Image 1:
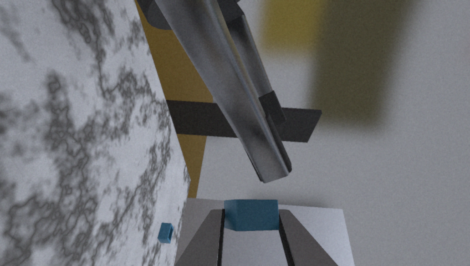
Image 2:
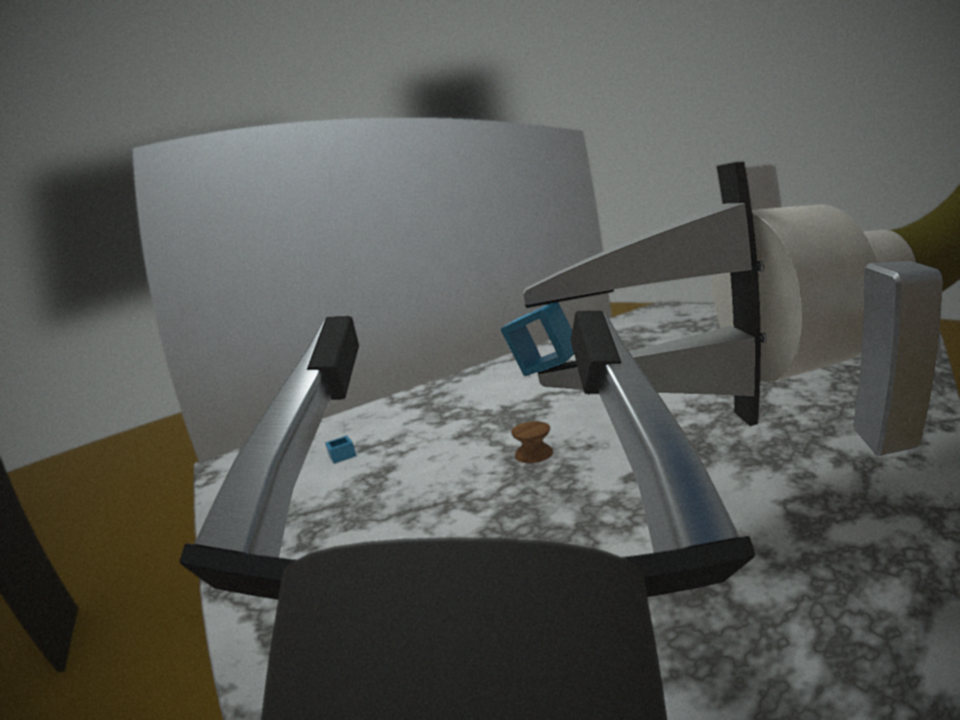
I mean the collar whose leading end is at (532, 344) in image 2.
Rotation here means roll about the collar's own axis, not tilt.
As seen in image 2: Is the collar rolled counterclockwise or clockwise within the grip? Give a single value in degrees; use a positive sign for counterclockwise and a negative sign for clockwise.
19

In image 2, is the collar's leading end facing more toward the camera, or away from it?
Toward

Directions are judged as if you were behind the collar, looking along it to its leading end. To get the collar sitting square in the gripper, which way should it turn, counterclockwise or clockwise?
Counterclockwise

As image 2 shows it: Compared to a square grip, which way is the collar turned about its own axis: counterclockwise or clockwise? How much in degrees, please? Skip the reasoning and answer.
Counterclockwise, 19°

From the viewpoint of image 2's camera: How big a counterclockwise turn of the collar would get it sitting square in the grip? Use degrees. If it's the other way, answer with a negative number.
-19
